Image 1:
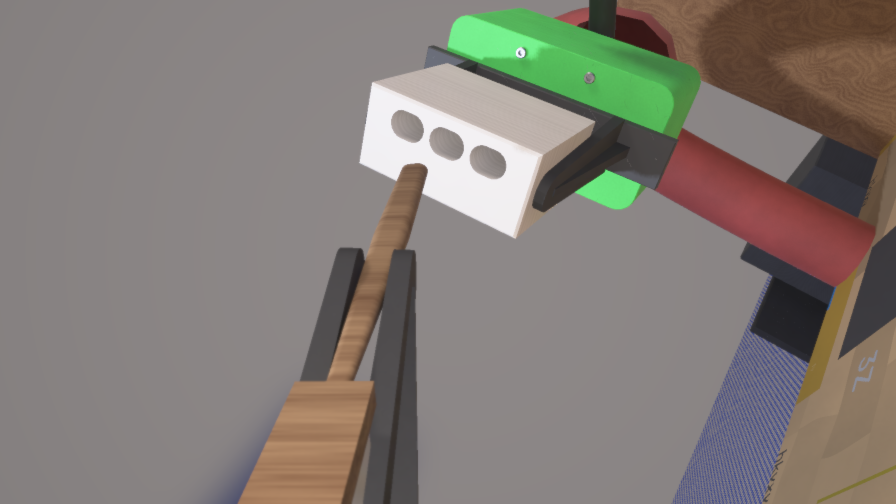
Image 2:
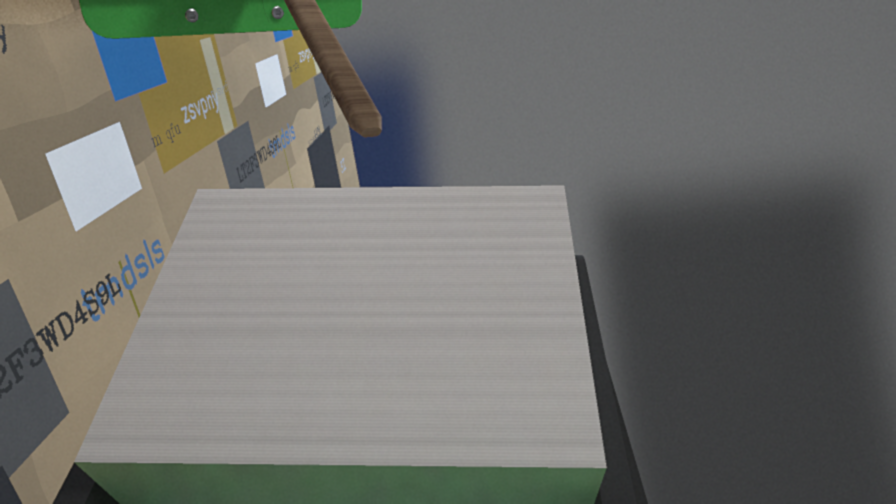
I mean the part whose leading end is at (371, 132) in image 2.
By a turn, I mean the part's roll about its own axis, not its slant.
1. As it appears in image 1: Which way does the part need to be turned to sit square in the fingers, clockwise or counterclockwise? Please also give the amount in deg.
3 degrees clockwise
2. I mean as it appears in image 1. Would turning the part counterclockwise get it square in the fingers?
No
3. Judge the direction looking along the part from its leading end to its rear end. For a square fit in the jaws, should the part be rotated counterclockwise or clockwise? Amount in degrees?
3 degrees counterclockwise
